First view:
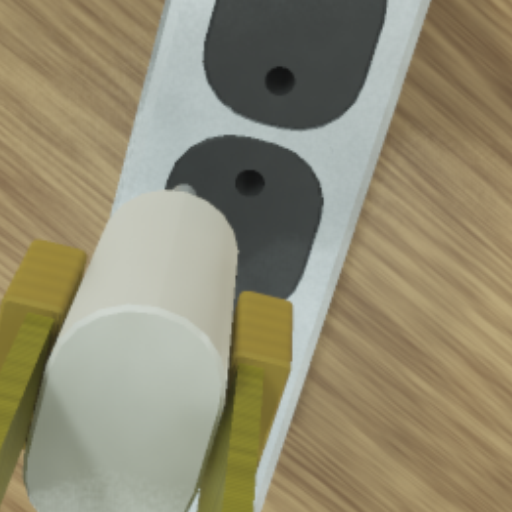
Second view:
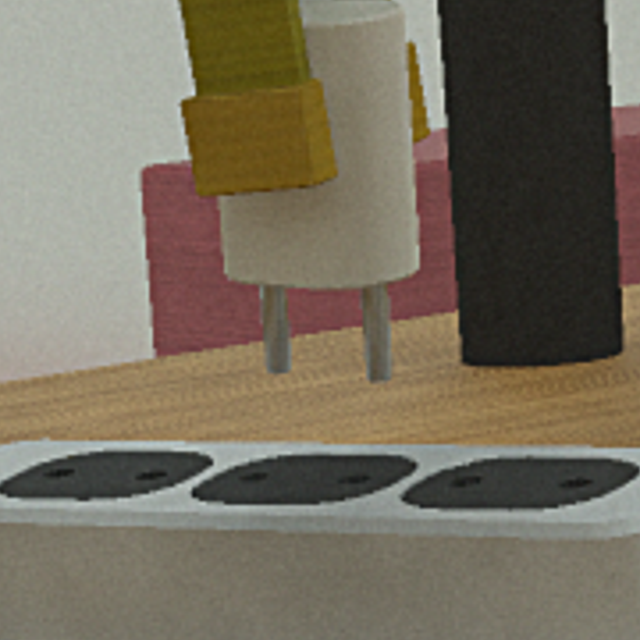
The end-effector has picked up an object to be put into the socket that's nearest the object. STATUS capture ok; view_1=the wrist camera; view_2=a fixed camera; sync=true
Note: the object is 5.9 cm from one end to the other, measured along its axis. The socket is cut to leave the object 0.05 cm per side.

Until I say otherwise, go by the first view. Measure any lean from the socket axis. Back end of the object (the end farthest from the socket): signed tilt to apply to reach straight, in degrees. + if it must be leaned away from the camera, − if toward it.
4°

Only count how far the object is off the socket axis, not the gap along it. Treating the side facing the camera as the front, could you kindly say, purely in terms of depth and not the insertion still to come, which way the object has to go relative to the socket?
Toward the back

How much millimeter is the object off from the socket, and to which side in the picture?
11.0 mm to the left

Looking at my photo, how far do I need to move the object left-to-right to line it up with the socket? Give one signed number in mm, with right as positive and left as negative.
+11.0 mm

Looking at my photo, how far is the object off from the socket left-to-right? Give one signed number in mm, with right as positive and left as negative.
-11.0 mm
